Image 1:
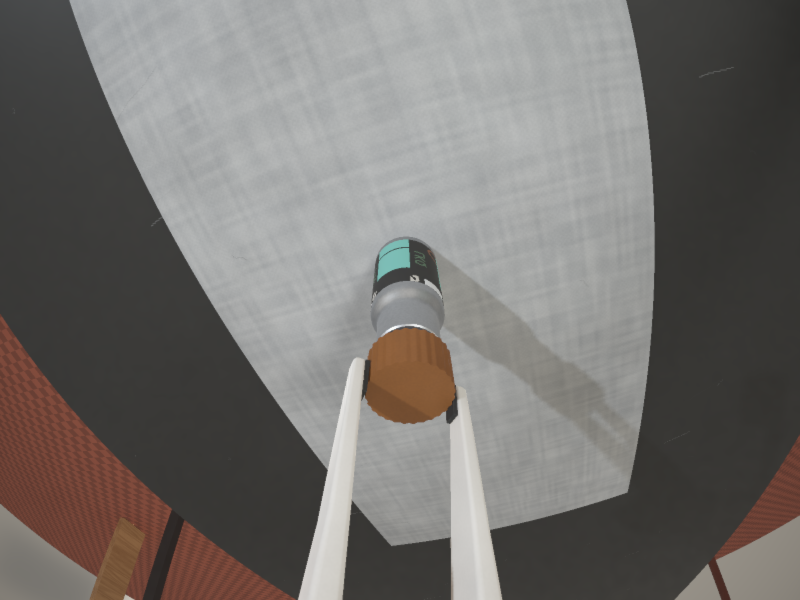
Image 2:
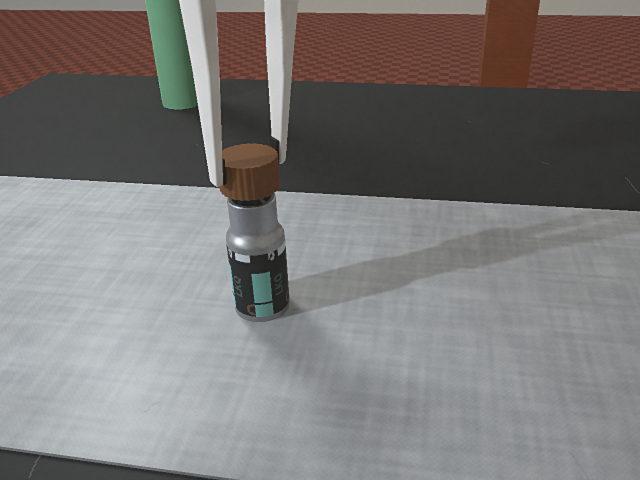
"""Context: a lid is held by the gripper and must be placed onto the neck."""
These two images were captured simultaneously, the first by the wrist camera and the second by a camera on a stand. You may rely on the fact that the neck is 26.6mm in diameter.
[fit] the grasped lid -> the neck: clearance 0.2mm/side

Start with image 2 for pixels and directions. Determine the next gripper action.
It's lined up and straight, so slide it straight on.
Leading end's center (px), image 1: (409, 361)
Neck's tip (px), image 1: (408, 351)
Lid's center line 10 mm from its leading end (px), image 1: (409, 379)
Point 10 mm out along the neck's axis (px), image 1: (409, 368)
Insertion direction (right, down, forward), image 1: [0.00, -0.54, 0.84]
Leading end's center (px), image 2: (249, 186)
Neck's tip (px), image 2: (251, 196)
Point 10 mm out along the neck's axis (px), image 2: (249, 180)
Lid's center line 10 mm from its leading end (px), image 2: (248, 169)
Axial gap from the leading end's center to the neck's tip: 0.61 cm
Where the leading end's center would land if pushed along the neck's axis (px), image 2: (251, 196)
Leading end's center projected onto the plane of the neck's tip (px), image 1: (408, 351)
